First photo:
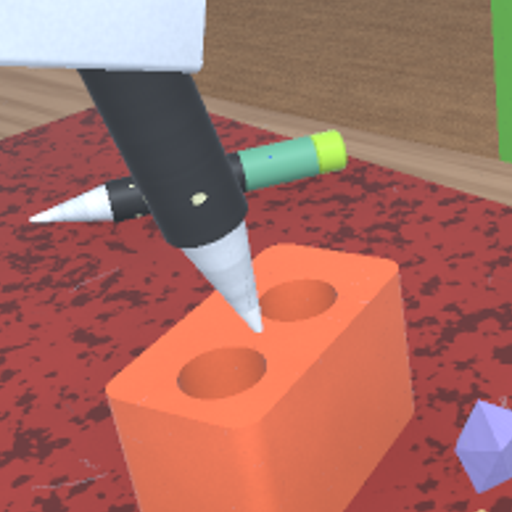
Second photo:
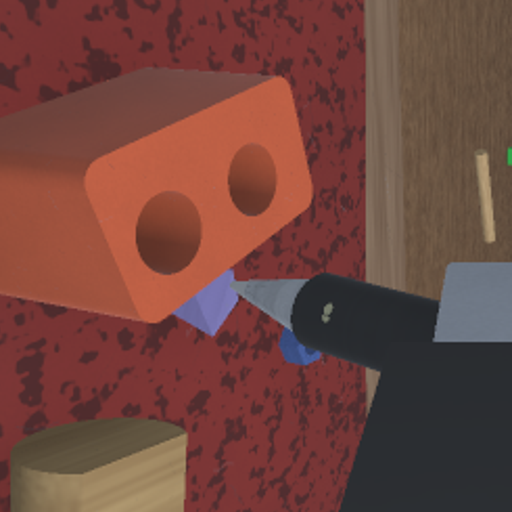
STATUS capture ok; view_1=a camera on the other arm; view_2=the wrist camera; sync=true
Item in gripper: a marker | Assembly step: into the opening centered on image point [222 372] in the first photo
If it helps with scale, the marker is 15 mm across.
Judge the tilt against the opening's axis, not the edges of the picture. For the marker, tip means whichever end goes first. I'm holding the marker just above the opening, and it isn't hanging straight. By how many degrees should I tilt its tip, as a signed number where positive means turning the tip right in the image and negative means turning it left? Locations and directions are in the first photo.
-11°
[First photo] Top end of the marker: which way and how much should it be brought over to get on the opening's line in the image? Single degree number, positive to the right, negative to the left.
11°
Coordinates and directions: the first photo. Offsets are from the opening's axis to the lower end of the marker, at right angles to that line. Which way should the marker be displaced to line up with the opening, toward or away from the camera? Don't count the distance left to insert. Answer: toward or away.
away
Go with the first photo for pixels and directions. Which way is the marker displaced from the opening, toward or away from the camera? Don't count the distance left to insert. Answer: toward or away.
toward
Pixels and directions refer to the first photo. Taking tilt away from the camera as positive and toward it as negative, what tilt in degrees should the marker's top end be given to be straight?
+7°
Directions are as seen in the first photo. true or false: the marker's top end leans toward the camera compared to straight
true
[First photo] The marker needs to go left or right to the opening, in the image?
Left
